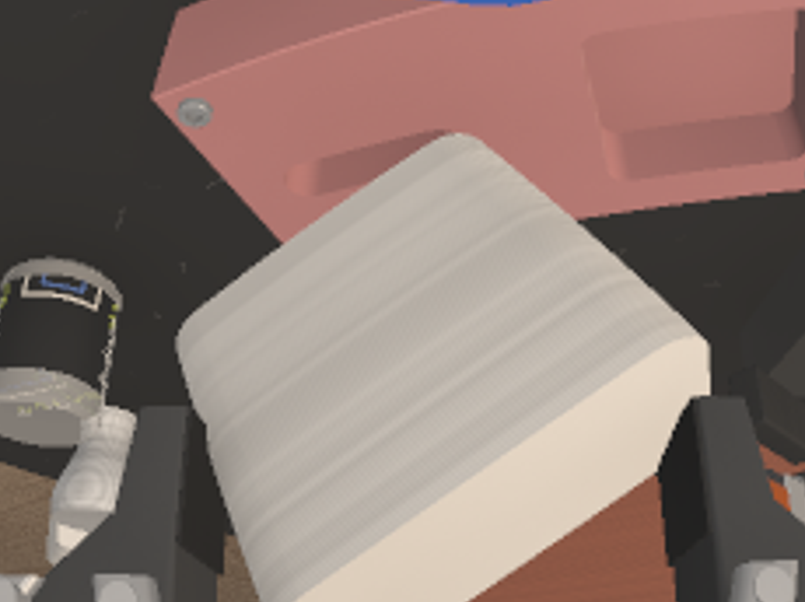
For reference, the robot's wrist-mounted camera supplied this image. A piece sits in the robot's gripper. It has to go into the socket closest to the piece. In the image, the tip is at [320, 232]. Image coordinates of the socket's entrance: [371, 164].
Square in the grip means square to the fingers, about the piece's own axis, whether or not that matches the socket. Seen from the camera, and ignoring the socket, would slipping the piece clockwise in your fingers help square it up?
Yes
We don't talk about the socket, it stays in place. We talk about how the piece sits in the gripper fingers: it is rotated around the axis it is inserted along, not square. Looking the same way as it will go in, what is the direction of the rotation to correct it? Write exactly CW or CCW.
CW
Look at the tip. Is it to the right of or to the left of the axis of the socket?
left
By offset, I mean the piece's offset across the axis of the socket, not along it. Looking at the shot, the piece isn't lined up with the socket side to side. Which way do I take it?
Right
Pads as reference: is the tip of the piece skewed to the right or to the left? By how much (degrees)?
left, 28°
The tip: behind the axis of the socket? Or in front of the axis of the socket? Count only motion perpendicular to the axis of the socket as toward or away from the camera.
in front
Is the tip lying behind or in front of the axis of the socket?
in front
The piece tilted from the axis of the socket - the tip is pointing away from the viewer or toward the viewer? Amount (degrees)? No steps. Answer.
away, 15°
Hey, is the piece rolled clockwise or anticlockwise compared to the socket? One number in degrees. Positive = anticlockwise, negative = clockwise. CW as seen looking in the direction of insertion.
0
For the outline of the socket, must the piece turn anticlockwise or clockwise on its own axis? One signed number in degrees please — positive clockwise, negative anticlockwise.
0
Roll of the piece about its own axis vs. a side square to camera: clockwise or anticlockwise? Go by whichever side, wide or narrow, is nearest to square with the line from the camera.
anticlockwise
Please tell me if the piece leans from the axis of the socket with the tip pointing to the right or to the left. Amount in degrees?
left, 26°
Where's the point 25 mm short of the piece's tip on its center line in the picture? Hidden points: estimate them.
[392, 339]
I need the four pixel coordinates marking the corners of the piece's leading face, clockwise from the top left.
[240, 277], [389, 170], [401, 190], [256, 293]
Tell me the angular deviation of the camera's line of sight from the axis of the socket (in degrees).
49°
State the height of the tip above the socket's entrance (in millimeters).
21.5 mm
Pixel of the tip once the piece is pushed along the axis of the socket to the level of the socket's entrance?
[330, 131]
